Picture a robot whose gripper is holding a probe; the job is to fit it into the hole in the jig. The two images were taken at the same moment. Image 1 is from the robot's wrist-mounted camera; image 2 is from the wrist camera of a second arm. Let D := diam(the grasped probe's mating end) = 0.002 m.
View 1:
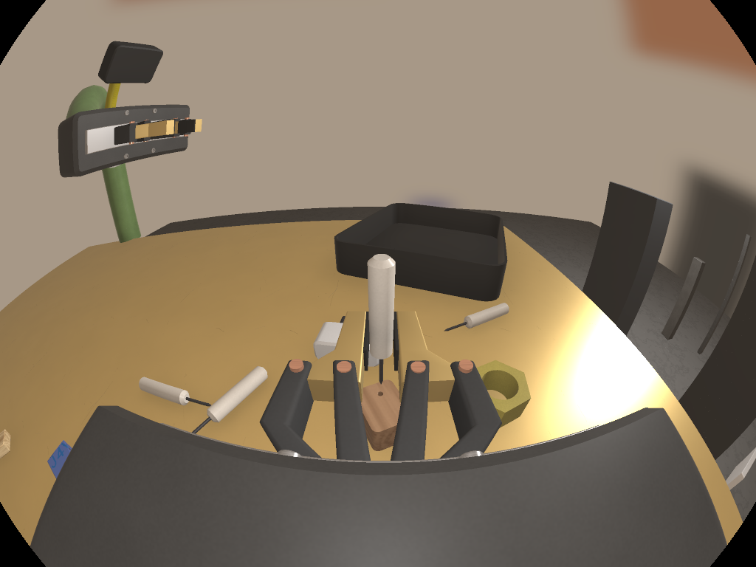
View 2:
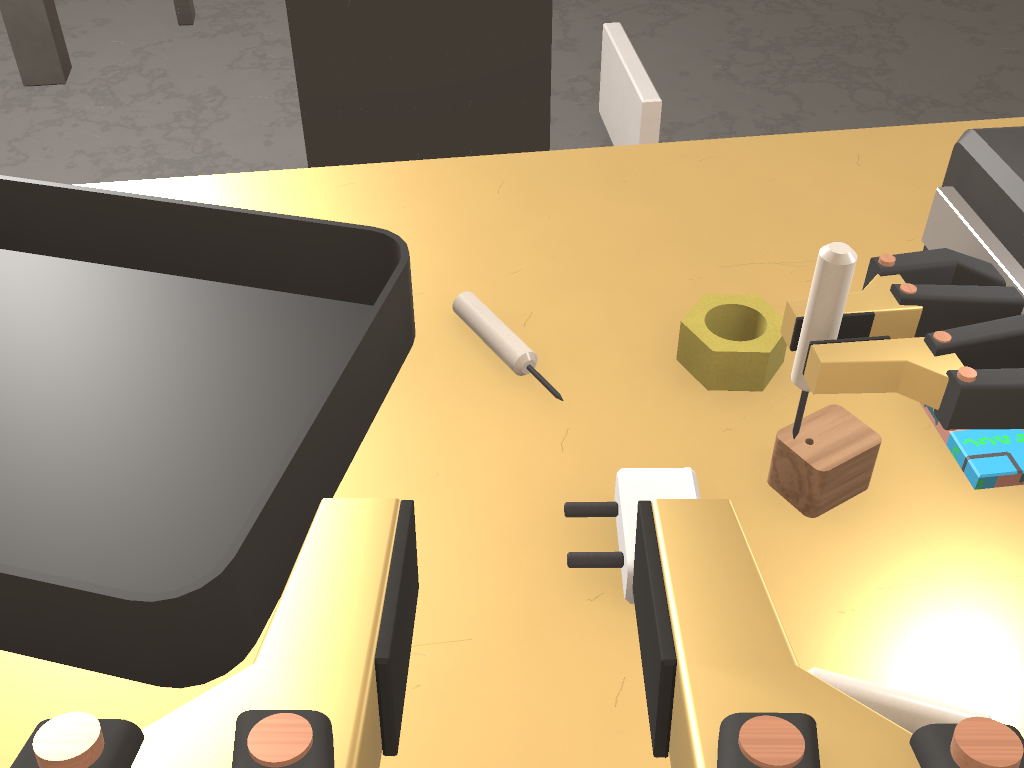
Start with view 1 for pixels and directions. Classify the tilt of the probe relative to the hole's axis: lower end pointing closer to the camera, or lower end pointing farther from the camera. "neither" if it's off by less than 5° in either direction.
neither
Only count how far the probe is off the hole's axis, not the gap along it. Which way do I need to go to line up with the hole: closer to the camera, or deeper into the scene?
Closer to the camera.
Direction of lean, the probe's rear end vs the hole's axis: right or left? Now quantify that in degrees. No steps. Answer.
0°
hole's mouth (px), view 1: (380, 393)
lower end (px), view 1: (381, 384)
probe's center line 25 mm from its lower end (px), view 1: (381, 347)
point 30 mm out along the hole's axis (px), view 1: (380, 347)
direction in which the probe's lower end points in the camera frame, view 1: [0.00, 0.87, 0.50]
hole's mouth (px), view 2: (809, 441)
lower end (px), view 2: (793, 439)
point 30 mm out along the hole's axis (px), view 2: (828, 362)
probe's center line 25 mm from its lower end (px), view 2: (809, 373)
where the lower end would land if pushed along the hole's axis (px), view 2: (793, 442)
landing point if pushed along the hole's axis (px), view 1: (381, 385)
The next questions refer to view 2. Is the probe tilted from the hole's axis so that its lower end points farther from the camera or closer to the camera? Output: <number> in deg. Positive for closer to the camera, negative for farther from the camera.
1
